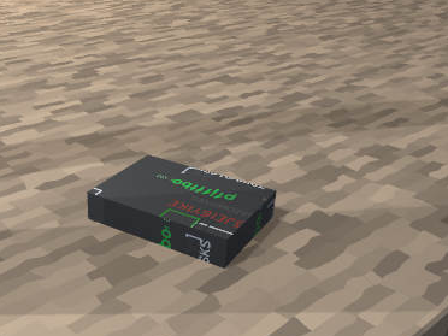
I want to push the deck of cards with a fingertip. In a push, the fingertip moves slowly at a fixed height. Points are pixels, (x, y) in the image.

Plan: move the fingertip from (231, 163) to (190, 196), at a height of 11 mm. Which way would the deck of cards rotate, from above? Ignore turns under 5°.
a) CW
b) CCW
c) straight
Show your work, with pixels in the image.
In the image, it goes mostly left.
The center of mass is at (181, 204).
The push's line passes through the center of mass.
Pushing left, through the center of mass, slides it with almost no turn.
Answer: c
